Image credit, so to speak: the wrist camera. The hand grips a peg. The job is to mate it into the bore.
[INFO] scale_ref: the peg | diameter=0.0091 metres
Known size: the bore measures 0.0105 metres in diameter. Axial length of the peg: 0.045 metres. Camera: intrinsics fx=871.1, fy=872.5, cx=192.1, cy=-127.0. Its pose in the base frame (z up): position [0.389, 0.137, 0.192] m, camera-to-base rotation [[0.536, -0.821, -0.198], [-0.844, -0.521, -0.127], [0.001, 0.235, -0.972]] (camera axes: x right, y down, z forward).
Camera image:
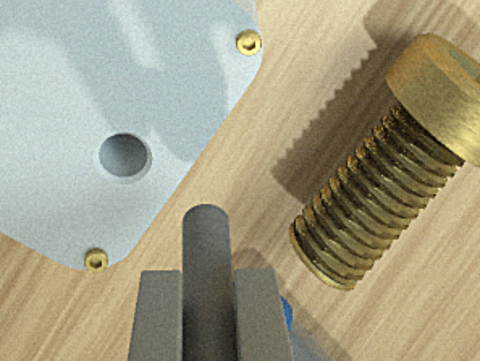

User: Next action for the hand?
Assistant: Swing the peg's rear end 9 degrees towards the camera, pivoting on its leading end. Move the peg 17.5 mm left and 2.3 mm towards the camera. Then push it straight in.
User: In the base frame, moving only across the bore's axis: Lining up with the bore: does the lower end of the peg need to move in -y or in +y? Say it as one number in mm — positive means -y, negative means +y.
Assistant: -16.4
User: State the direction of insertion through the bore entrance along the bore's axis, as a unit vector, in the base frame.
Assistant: [0.00, 0.00, -1.00]
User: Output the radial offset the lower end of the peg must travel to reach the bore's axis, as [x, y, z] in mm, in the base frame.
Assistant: [-6.5, 16.4, 0.0]
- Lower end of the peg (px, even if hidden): [205, 219]
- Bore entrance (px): [122, 158]
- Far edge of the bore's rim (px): [121, 180]
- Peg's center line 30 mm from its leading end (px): [209, 356]
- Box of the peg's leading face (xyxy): [186, 204, 224, 234]
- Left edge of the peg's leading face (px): [186, 218]
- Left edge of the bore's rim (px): [98, 156]
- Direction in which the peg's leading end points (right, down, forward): [-0.01, -0.38, 0.92]
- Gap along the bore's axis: 16.3 mm
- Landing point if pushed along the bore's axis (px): [204, 171]
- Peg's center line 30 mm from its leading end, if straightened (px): [208, 334]
